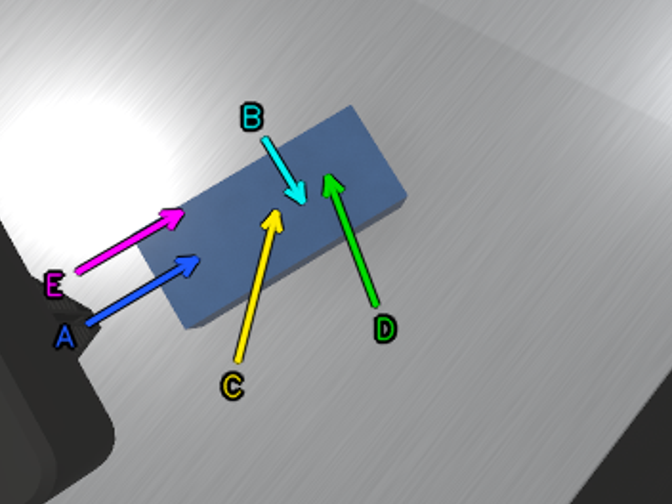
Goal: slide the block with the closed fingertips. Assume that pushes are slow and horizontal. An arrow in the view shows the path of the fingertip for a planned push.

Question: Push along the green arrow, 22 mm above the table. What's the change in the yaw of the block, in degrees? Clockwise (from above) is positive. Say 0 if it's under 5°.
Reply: -32
